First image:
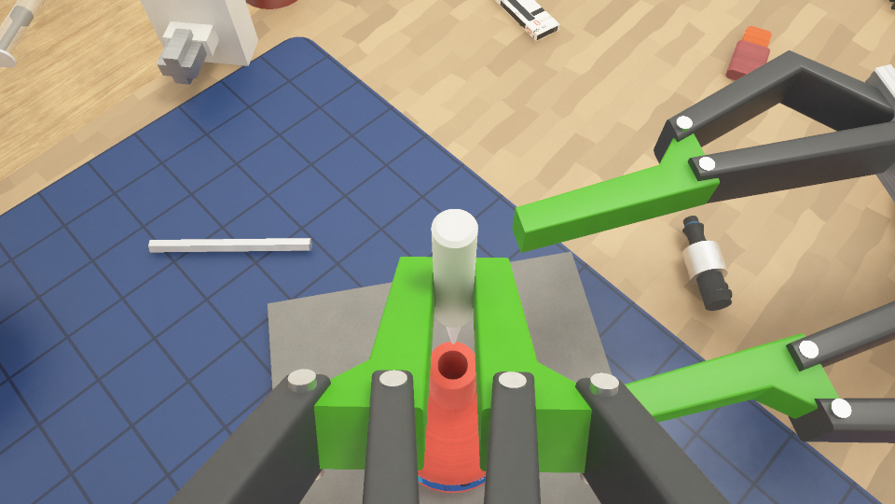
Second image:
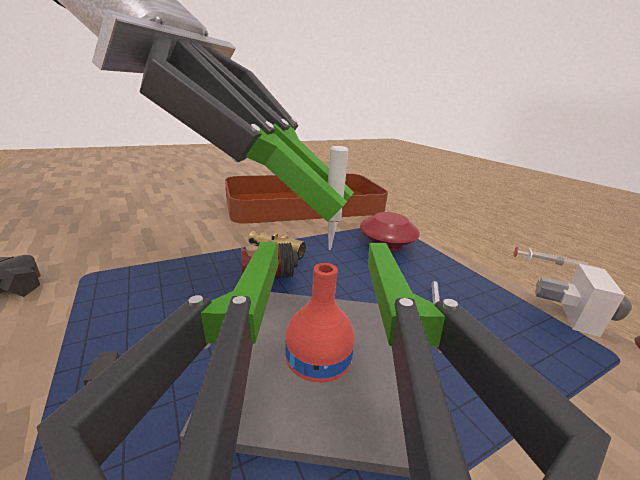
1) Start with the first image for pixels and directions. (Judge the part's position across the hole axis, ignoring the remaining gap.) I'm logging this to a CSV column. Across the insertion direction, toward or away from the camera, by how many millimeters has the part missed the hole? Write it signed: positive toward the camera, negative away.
-1.6

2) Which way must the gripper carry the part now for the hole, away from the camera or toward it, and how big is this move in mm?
Toward the camera, 1.6 mm.
